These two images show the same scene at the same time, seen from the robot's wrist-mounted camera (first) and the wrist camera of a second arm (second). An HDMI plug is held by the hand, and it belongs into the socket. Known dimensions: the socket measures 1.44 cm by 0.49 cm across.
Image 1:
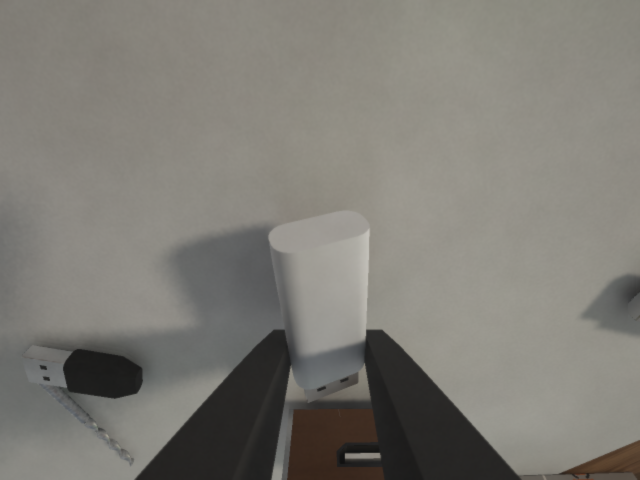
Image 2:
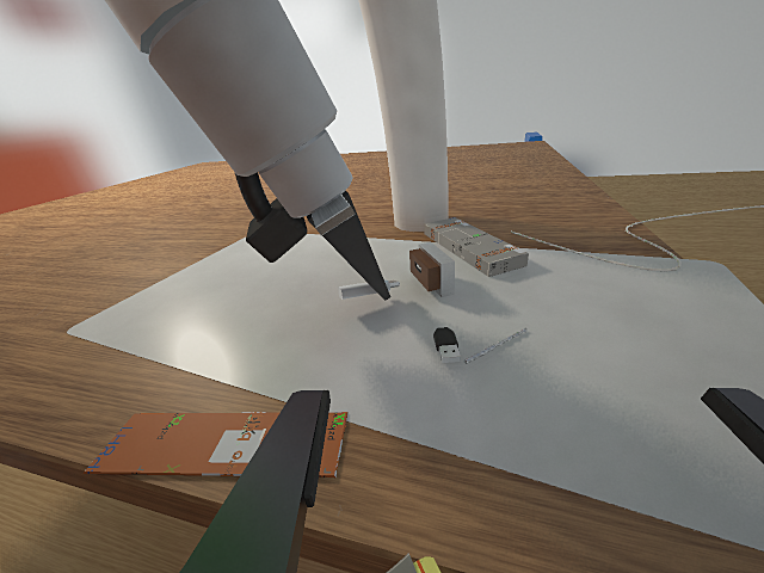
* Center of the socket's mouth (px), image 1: (364, 454)
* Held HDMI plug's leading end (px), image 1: (330, 385)
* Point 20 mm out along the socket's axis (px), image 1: (368, 413)
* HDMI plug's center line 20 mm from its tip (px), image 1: (327, 337)
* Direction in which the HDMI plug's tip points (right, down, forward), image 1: [0.04, 0.81, 0.58]
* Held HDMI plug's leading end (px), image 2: (396, 283)
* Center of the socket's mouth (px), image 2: (418, 267)
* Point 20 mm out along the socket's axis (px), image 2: (396, 272)
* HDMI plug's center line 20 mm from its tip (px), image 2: (374, 287)
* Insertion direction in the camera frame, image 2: [0.95, -0.22, 0.21]
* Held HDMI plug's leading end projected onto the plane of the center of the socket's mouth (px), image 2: (422, 277)
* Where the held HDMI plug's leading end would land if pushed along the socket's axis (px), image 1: (331, 435)
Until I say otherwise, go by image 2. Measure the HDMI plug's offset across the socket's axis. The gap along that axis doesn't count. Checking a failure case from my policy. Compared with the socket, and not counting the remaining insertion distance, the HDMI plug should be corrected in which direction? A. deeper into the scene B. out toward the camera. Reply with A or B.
A
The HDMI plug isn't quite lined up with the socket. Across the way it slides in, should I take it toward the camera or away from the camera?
away
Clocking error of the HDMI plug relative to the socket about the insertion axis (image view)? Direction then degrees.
CCW 21 deg
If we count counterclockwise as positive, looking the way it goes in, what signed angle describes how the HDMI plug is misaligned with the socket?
21°
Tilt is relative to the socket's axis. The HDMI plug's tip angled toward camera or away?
away
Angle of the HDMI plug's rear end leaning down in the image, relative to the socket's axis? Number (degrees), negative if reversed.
-3
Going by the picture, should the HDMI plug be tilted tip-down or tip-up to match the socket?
tip-up
